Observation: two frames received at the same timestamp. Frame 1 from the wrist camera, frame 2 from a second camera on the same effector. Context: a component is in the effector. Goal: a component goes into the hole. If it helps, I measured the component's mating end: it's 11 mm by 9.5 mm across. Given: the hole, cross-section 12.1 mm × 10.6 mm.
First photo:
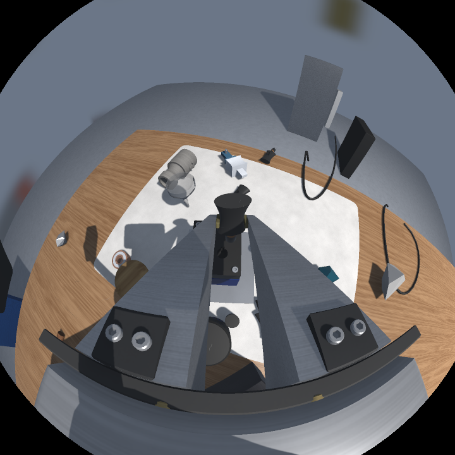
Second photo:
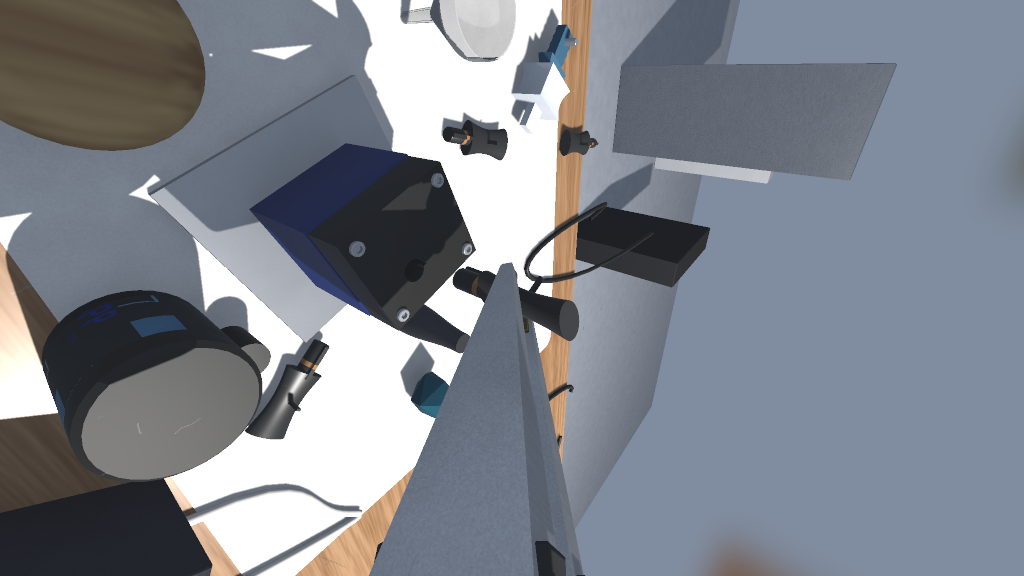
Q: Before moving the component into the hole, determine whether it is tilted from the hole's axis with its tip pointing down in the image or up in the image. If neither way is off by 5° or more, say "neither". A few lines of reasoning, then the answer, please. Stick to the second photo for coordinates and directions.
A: Tip at [459, 278]
50 mm back along its center line: [556, 316]
If it were straight, that would be at [556, 316]
The difference has a component of 0.0 px down in the image
At about 2.7 px/mm, that's 0.0 / 2.7 = 0.0 mm
Its rear end leans asin(0.0 / 50) = 0° that way
Answer: neither
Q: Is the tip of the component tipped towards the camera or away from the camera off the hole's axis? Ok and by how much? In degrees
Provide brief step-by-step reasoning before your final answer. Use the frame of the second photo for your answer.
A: If it were straight, the component would be seen about 50° from end-on
It's seen about 50° from end-on
Its rear end leans 50 - 50 = 0°
Answer: 0°
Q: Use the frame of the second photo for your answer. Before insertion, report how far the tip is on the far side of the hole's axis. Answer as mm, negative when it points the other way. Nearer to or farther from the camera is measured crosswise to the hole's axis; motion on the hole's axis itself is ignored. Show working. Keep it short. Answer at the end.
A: The second photo: tip at [459, 278], hole at [414, 270]
The first photo: tip at [230, 238], hole at [222, 253]
Let g be the gap along the axis, d the offset away from the second photo's camera, and s the offset downward in the second photo
s ≈ -4.4 mm
In the second photo it looks 19.0 mm out along the axis: 0.69 g + 0.72 d + 0.01 s = 19.0
In the first photo it looks 8.2 mm across the axis (right is positive): 0.92 d + 0.4 s = 8.2
Solving: g = 16.3 mm, d = 10.8 mm
Answer: 10.8
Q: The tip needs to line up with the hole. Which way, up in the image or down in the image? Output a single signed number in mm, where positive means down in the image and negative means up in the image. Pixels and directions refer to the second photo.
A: 4.4
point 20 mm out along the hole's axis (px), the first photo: [221, 245]
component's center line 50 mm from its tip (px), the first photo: [232, 205]
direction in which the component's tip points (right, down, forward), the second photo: [-0.79, -0.30, 0.54]
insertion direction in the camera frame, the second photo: [-0.79, -0.30, 0.54]
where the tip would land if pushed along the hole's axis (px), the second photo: [434, 268]
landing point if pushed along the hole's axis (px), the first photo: [230, 244]
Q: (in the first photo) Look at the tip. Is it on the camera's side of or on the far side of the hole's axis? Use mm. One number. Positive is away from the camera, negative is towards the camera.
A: 8.9
